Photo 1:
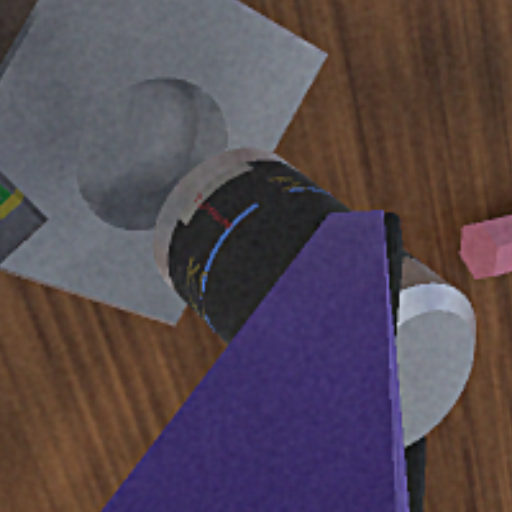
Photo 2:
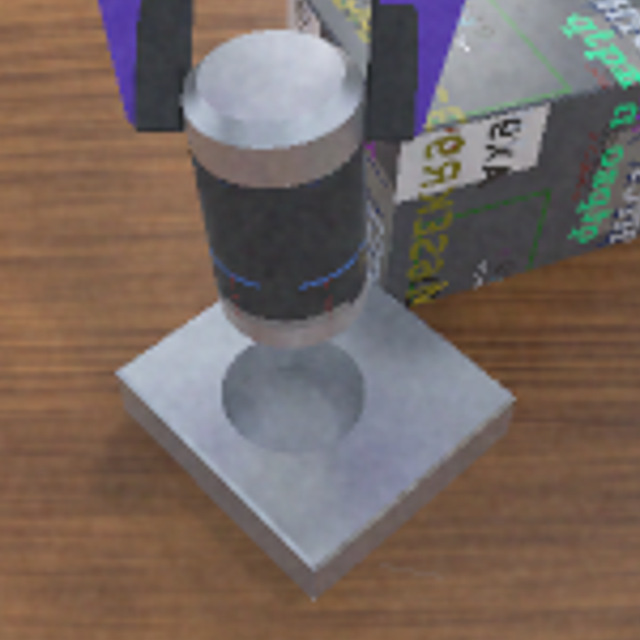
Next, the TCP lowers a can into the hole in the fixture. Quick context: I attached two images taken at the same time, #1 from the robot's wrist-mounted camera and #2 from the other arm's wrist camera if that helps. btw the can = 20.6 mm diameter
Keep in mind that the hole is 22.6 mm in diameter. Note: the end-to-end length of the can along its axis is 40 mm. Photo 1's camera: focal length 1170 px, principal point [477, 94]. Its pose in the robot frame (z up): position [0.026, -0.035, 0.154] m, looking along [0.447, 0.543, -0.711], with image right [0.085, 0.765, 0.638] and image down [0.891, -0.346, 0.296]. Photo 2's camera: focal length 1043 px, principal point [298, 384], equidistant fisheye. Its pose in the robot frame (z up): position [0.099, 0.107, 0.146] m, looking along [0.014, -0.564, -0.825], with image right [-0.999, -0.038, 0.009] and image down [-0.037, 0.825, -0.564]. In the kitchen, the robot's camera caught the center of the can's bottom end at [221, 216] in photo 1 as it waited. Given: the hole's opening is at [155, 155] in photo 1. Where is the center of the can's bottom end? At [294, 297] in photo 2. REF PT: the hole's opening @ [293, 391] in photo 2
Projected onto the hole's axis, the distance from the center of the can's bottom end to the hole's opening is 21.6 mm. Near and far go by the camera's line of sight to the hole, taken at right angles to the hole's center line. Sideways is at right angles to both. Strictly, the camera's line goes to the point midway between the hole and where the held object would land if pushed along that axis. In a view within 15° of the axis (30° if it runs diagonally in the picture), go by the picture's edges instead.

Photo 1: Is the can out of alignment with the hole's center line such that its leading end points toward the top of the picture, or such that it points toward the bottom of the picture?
up

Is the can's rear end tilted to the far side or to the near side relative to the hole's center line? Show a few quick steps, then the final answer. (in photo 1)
If it were straight, the can would be seen about 37° from end-on
It's seen about 41° from end-on
Its rear end leans 41 - 37 = 4° to the far side, so its leading end points to the near side
Answer: far side
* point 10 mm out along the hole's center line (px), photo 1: [188, 180]
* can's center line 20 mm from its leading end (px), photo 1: [308, 291]
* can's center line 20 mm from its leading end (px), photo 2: [283, 196]
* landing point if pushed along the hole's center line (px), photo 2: [293, 384]
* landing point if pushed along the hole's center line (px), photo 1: [146, 159]

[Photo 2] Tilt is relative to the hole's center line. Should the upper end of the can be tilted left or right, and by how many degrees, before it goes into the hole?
Right, 4 degrees

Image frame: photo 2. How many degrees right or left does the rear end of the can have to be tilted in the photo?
4° right.
